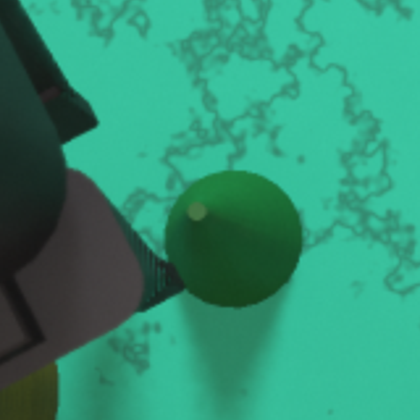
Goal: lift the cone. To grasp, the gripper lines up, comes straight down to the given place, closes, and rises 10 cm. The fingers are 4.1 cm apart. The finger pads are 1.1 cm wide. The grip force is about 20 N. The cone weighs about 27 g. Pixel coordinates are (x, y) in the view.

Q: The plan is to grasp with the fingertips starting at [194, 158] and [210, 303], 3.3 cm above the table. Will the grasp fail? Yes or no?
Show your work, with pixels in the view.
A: Way in: clear.
The fingers overlap it by 2.1 cm from their tips.
Width at the pads: 1.9 cm
Once gripped, the pads press on it about 20° from head-on.
Weight: about 27 g
Center of mass: [224, 232], 0.3 cm horizontally from the middle of where it's gripped
The pads can hold that.
Answer: No
